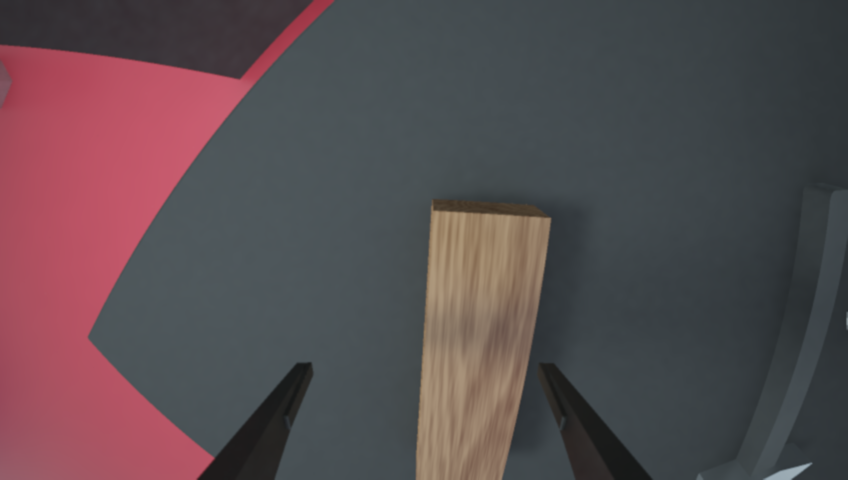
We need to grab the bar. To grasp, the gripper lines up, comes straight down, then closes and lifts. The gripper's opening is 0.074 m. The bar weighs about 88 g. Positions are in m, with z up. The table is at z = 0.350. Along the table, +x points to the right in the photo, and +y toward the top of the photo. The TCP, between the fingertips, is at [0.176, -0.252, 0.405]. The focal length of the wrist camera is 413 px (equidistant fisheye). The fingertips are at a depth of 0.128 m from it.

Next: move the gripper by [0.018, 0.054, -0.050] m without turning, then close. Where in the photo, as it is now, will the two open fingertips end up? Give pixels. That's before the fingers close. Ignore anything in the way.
[377, 180] and [559, 182]

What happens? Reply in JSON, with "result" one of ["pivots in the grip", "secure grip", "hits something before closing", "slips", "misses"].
{"result": "misses"}

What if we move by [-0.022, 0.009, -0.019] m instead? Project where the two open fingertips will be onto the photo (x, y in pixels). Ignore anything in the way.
[266, 314] and [467, 318]

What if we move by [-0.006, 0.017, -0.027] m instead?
[310, 289] and [509, 290]

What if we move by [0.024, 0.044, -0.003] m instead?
[380, 235] and [619, 236]
